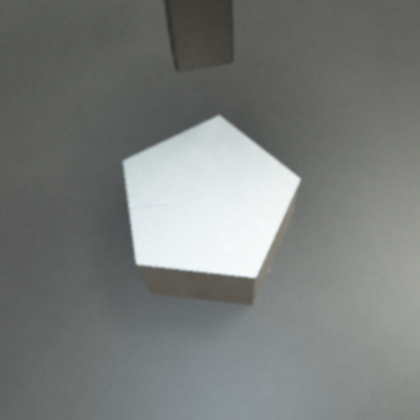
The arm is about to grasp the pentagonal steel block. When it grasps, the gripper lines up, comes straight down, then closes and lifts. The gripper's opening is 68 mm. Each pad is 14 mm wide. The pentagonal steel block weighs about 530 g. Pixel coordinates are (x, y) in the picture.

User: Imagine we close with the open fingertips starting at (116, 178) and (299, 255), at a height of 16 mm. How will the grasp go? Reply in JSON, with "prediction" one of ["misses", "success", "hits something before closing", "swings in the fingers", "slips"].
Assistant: {"prediction": "success"}
